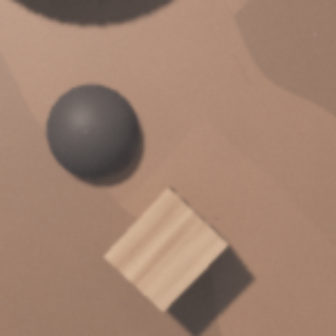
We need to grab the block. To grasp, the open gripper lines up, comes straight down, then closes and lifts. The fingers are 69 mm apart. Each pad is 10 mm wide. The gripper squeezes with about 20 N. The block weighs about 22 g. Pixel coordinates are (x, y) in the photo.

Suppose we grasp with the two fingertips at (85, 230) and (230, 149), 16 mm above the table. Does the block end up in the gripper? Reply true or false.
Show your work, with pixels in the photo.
Way in: clear.
The fingers overlap it by 15 mm from their tips.
They meet a corner or a slope.
That's too steep for friction to hold.
Answer: false
